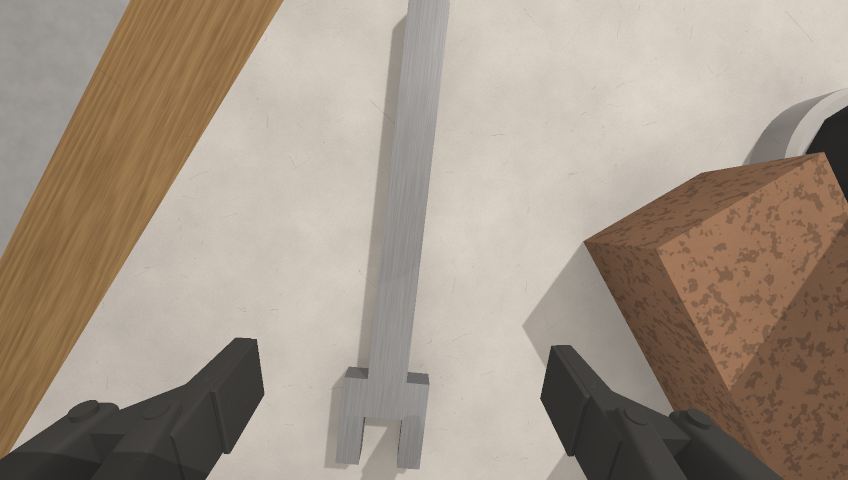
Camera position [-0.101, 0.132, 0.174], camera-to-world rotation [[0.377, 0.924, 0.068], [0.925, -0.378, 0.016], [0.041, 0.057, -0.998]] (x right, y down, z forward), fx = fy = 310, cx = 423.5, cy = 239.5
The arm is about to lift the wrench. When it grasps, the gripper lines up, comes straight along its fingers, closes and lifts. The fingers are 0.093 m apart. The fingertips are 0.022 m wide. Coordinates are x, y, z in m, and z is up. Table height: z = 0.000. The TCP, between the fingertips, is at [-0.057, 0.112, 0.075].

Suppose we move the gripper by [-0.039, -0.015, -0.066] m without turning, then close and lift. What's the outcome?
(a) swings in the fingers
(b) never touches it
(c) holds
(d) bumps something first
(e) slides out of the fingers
c
